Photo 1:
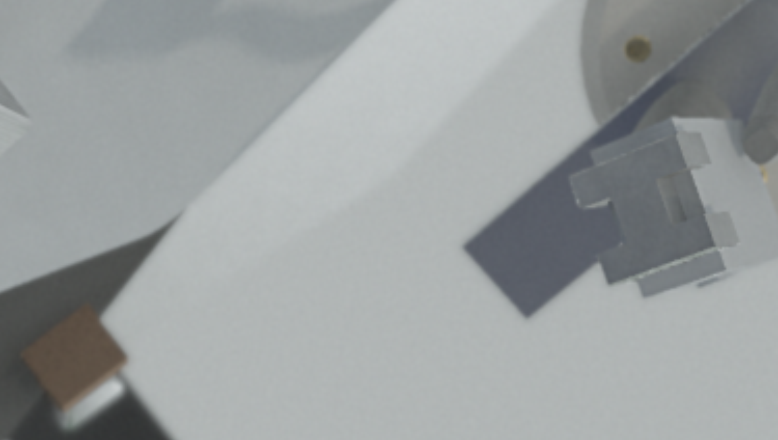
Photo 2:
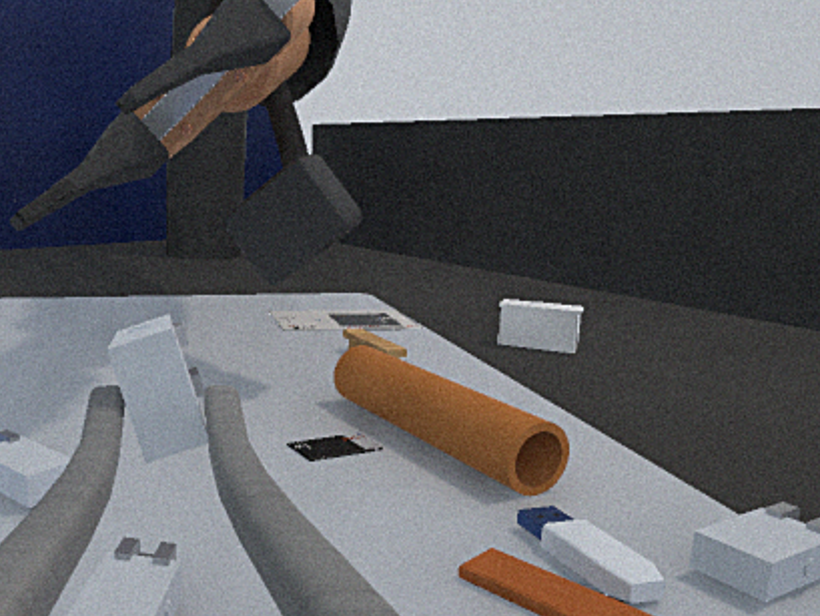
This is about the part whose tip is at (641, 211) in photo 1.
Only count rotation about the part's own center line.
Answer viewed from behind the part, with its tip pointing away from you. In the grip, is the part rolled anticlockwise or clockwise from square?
Anticlockwise

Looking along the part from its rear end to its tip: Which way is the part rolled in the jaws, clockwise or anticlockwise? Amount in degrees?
18 degrees anticlockwise

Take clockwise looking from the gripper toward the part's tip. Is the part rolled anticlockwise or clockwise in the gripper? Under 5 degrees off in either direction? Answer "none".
Anticlockwise

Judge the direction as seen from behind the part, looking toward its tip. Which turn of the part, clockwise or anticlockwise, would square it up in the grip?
Clockwise
